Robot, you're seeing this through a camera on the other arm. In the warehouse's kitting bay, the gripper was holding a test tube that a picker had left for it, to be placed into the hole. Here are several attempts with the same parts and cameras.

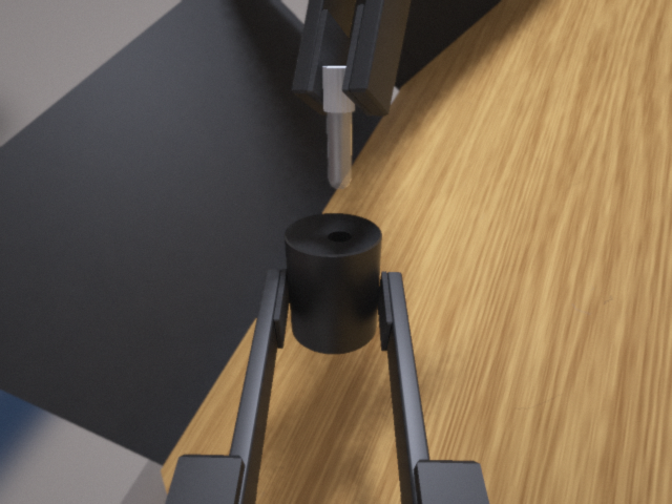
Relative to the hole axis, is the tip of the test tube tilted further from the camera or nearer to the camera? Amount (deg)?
0 deg
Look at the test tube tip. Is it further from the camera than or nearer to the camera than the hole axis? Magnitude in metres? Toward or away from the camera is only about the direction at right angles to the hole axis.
further, 0.0001 m

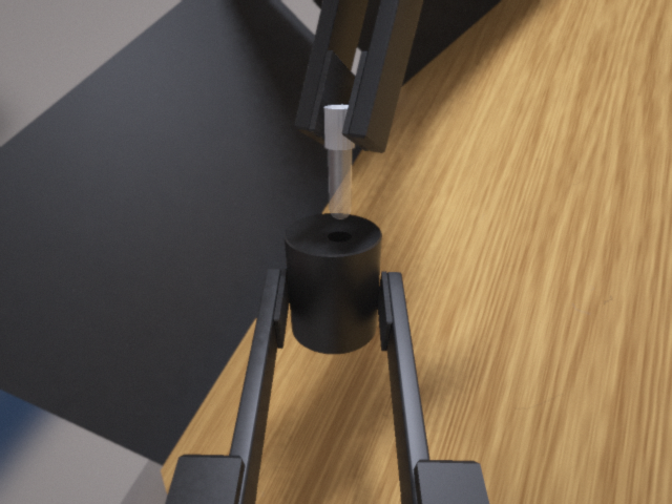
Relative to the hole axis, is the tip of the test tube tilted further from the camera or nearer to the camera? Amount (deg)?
0 deg
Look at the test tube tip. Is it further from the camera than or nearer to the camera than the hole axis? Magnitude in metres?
further, 0.0001 m

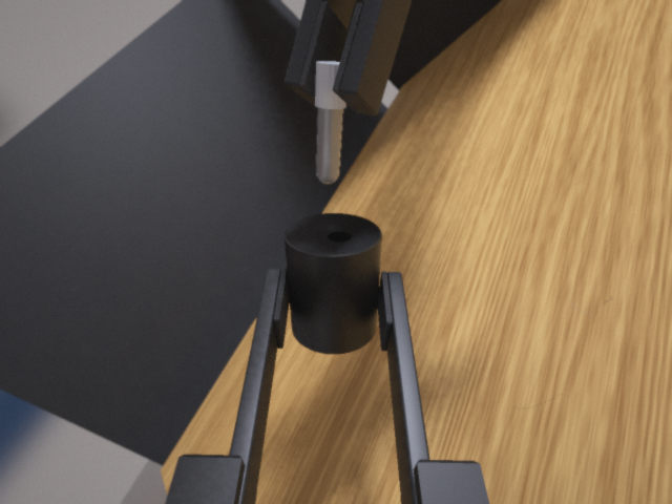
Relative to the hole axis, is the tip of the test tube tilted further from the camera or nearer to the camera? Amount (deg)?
further, 2 deg
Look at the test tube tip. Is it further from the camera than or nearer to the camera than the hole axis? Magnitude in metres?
further, 0.0032 m
